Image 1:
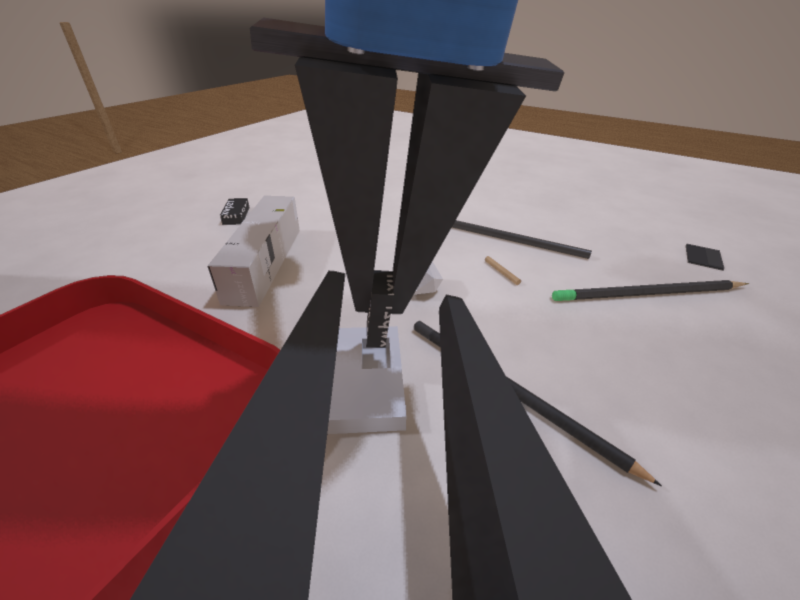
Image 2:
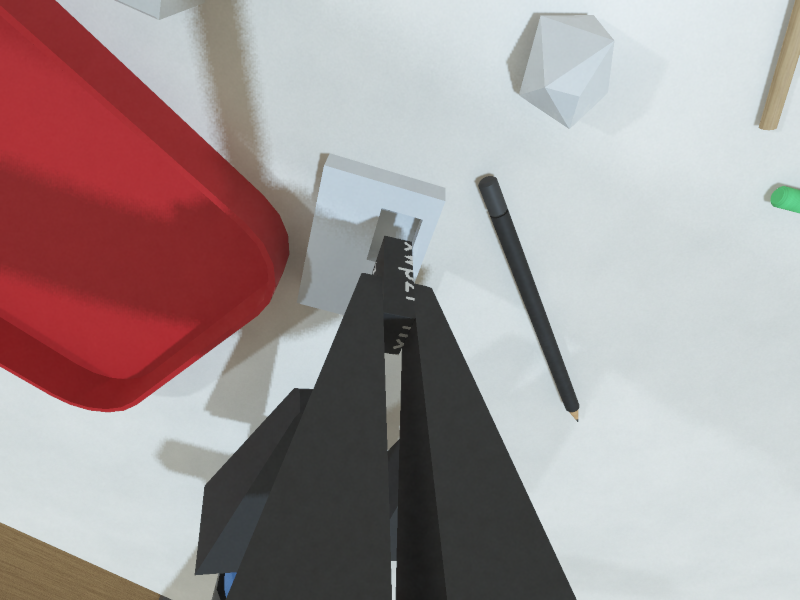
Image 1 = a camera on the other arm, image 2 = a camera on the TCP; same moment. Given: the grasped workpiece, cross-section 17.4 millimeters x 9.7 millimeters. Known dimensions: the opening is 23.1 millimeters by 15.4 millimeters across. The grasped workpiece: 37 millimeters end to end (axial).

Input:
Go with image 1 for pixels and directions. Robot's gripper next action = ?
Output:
Swing the grasped workpiece's rear end 6° left and 5° away from the camera, pivoting on its tip. Then guide it straight in.
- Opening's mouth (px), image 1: [376, 352]
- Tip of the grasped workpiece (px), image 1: [375, 335]
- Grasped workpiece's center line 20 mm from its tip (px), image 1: [379, 307]
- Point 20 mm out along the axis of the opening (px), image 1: [375, 324]
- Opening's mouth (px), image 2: [393, 240]
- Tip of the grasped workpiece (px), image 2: [391, 257]
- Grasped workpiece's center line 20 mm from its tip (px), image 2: [391, 296]
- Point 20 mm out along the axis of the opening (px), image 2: [389, 270]
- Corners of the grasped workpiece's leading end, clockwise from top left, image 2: [384, 235], [411, 241], [397, 277], [371, 272]
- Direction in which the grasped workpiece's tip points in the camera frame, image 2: [-0.01, -0.70, 0.72]
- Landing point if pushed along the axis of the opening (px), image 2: [394, 239]
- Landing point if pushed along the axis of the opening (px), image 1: [376, 351]
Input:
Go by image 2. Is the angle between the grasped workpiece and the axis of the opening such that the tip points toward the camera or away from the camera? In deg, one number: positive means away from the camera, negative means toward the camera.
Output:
-6
